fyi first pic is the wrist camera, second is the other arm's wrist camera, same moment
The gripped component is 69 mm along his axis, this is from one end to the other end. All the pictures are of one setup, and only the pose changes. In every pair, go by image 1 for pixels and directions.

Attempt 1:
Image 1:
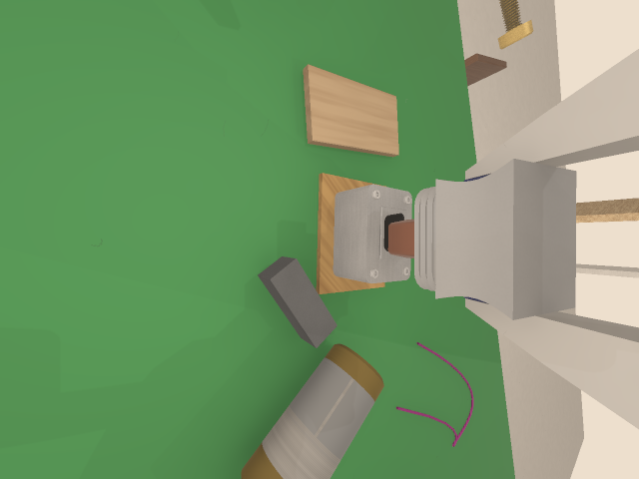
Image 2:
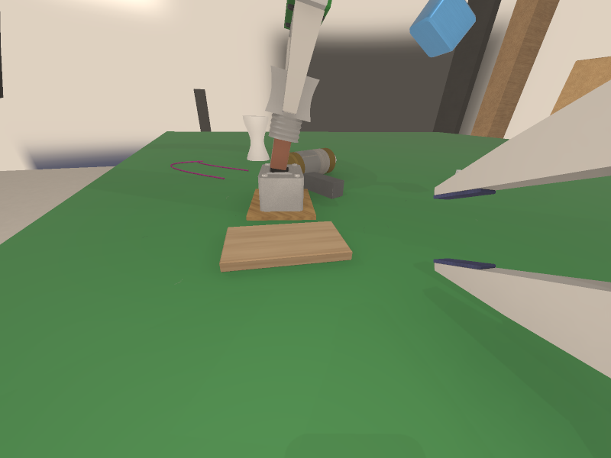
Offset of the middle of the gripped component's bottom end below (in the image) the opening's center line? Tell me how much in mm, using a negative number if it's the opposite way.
2.9
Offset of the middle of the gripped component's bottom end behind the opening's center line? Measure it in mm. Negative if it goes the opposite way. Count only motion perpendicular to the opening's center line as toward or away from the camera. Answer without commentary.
1.2
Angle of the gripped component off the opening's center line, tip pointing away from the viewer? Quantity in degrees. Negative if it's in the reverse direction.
11
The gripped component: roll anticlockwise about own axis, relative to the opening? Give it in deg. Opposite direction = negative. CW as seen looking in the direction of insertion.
2
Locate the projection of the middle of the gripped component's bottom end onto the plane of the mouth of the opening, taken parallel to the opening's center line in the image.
[395, 238]

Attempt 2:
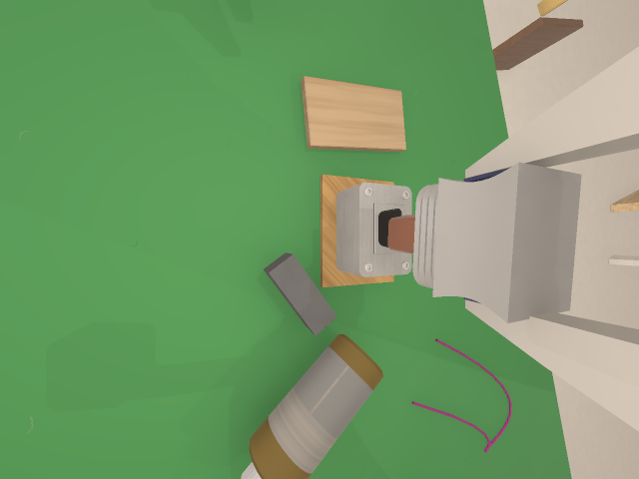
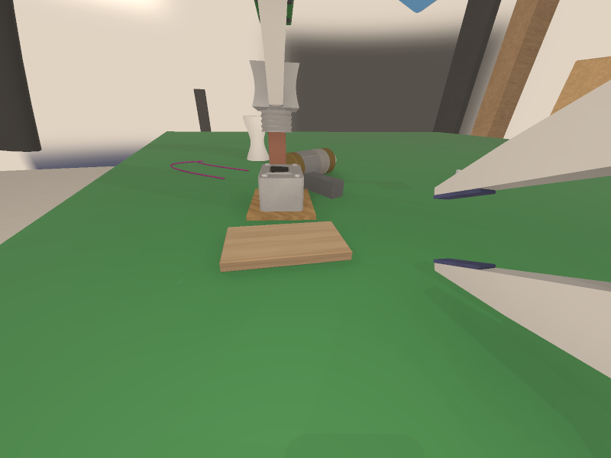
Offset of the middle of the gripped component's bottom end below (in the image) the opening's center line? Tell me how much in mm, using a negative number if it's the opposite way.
3.1
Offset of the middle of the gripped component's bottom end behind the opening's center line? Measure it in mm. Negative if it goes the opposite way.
1.1
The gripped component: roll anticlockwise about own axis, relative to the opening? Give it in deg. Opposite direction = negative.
0
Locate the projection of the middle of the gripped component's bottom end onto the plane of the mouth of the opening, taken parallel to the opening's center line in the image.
[392, 234]

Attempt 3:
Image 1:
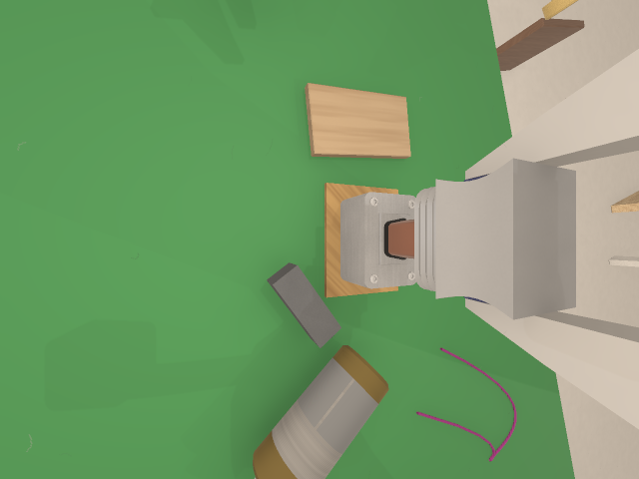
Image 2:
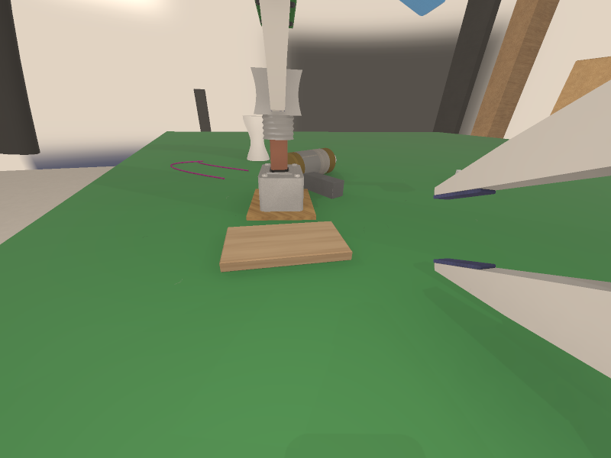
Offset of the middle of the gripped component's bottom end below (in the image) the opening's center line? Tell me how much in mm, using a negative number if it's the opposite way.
0.0
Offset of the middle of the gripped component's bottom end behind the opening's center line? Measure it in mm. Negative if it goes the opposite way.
0.0
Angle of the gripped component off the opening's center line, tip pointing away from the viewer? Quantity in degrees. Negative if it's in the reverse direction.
0
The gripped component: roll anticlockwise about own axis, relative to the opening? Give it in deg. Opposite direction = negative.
0
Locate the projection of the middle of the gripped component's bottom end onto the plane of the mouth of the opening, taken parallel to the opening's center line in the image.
[396, 239]

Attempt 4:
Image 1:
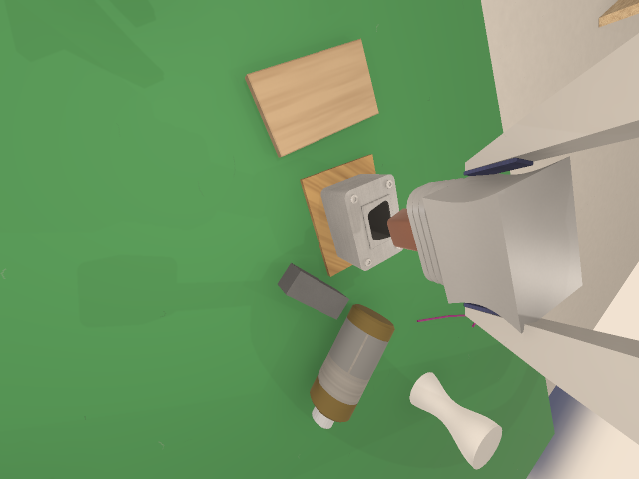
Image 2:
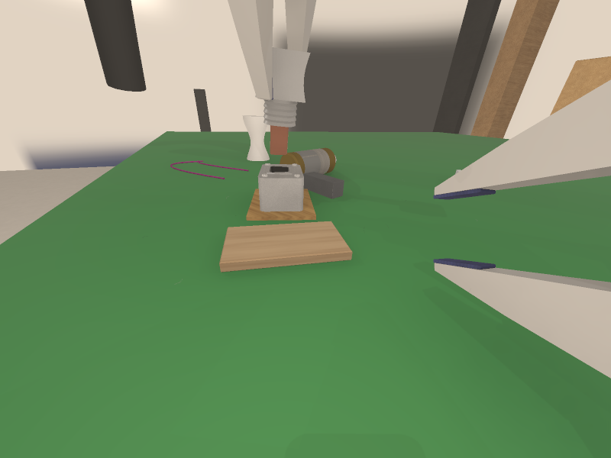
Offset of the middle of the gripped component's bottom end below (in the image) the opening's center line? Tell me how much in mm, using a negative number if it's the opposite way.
1.3
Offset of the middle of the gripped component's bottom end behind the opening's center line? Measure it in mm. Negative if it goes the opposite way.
1.3
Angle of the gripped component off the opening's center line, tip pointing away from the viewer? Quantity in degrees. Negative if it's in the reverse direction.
8
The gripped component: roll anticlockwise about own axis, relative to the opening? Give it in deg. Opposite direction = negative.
0
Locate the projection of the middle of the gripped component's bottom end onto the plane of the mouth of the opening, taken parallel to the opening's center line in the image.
[381, 224]

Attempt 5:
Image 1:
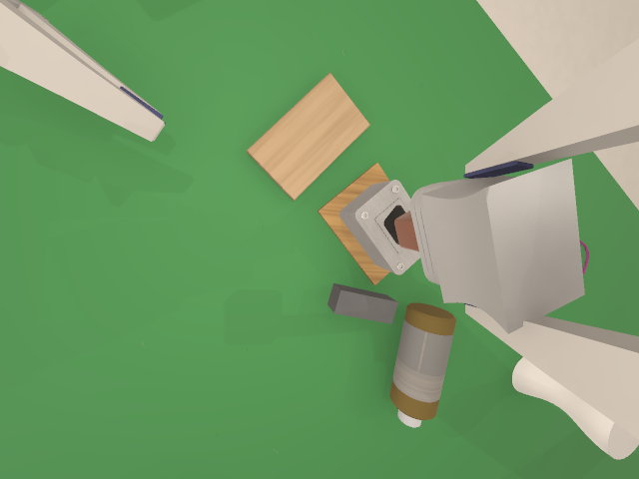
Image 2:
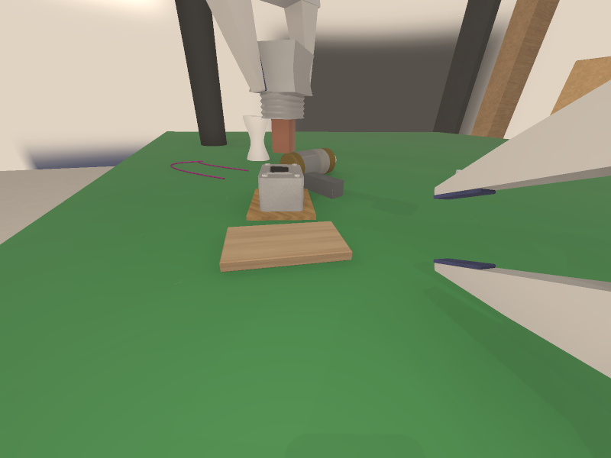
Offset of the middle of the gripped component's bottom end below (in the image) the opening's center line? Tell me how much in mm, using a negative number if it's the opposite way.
1.9
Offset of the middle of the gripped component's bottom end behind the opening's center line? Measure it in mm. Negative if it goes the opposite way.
-5.1
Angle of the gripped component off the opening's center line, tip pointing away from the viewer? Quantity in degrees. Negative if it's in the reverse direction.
0
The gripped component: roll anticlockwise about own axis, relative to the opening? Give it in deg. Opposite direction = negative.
-22
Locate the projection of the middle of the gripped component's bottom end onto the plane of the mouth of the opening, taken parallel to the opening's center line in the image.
[392, 228]
